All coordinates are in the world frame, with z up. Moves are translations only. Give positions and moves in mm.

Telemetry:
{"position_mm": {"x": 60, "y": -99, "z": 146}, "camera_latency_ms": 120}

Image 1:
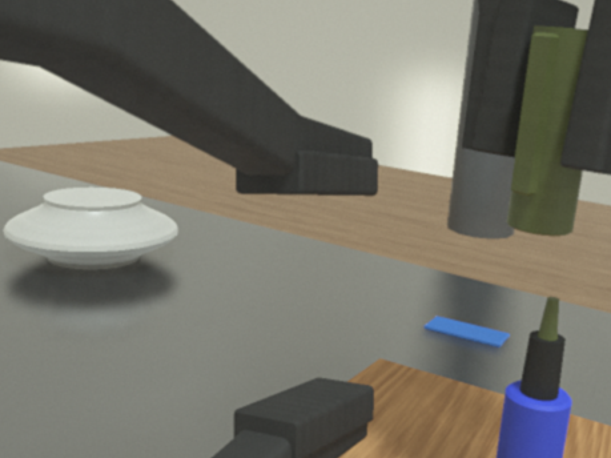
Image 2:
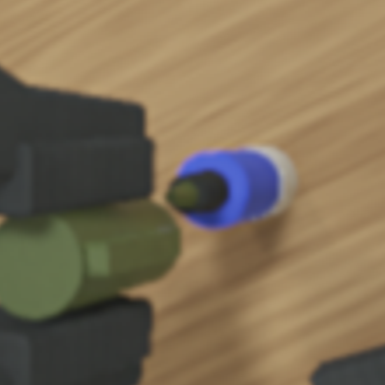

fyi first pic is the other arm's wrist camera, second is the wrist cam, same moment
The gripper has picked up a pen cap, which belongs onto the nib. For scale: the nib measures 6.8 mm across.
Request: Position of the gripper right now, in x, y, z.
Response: {"x": 60, "y": -99, "z": 146}
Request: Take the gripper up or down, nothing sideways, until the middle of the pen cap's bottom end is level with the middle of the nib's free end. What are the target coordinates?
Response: {"x": 60, "y": -99, "z": 135}
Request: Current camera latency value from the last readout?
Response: 120 ms
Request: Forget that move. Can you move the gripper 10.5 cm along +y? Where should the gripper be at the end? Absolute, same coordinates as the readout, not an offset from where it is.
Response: {"x": 60, "y": 6, "z": 146}
